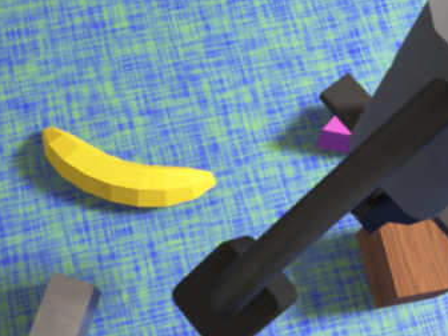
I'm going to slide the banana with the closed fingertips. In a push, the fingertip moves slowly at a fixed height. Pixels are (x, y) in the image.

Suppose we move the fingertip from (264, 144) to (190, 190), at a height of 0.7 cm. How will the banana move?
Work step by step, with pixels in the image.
In the image, it goes mostly left.
The center of mass is at (119, 174).
The push's line passes below the center of mass.
Pushing left, below the center of mass, turns it clockwise.
Answer: It slides, and turns clockwise by about 15° (seen from above).
